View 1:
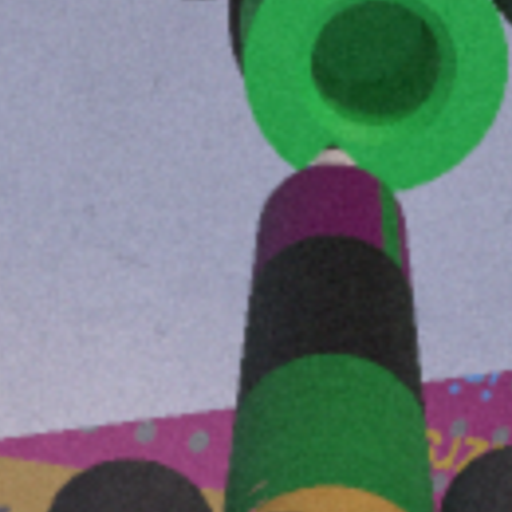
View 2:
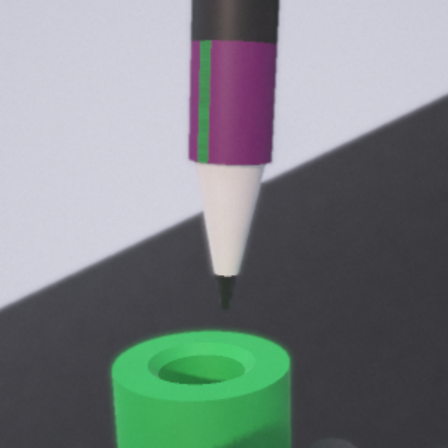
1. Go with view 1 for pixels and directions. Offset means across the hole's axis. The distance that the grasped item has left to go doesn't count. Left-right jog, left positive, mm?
-7 mm
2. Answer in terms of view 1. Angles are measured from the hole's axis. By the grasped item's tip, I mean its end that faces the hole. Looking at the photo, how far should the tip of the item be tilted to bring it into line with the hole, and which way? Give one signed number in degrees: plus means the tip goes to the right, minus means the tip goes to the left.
-3.7°
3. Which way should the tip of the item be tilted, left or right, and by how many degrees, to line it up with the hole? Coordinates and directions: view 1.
Left, 3.7 degrees
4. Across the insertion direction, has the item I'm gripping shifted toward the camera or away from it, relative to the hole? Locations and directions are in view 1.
It has shifted away from the camera.
